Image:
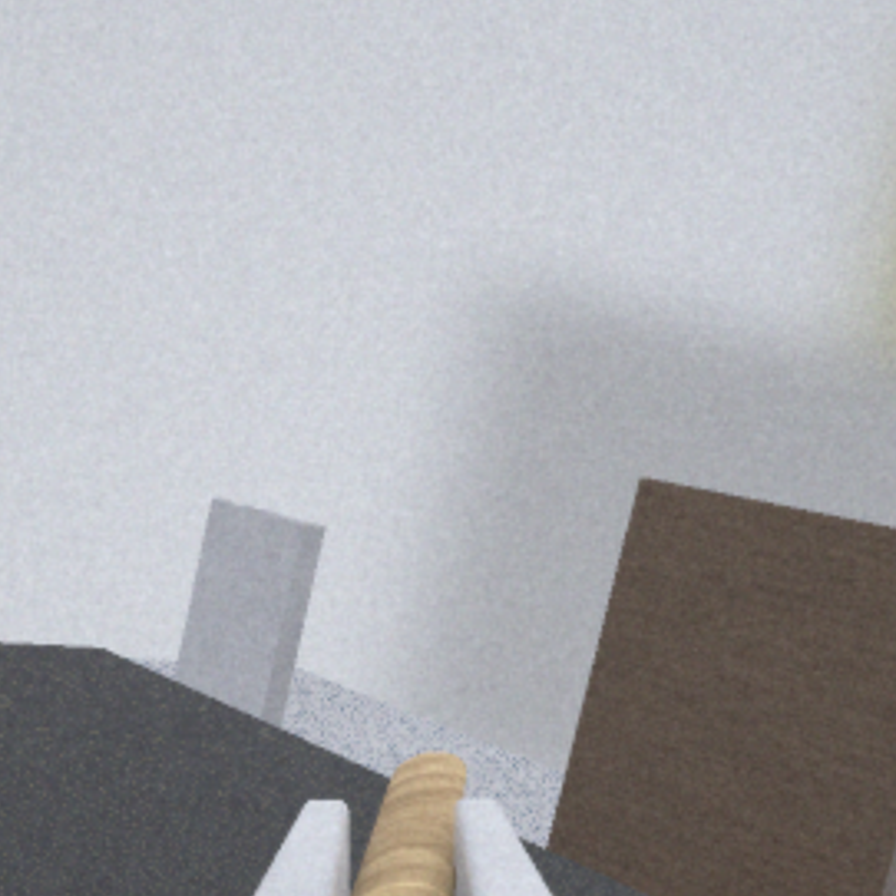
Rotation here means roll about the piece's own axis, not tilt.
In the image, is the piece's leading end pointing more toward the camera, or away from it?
away
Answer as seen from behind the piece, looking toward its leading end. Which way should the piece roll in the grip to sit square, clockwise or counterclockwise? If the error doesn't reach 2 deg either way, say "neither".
clockwise
